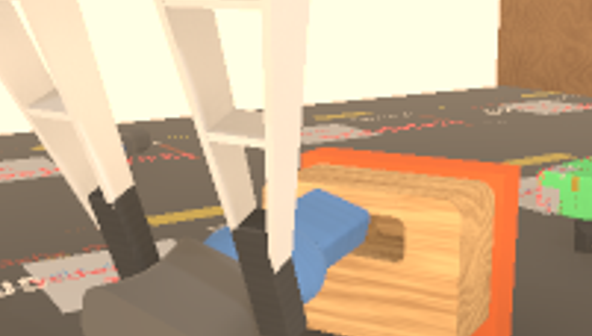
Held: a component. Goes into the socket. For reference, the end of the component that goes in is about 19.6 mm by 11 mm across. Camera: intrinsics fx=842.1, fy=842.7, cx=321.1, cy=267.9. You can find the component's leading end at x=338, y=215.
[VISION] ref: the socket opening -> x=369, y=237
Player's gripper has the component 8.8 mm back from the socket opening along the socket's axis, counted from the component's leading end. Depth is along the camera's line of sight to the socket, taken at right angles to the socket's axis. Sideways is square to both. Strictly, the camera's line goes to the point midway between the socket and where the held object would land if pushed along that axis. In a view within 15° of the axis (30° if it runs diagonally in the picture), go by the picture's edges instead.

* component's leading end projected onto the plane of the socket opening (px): x=354, y=208

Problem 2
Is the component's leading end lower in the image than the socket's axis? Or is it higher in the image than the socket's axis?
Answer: higher

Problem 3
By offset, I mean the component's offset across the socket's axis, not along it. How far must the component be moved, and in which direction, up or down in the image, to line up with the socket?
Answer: 9.5 mm down

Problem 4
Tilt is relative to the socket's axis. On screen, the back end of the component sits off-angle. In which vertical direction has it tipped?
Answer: Down

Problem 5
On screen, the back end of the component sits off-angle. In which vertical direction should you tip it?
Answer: Up

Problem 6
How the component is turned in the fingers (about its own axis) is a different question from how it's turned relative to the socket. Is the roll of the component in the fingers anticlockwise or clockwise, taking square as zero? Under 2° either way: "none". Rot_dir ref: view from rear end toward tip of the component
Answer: clockwise

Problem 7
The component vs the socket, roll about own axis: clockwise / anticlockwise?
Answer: clockwise

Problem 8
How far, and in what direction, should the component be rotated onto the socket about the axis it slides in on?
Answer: 18 degrees counterclockwise
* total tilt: 5°
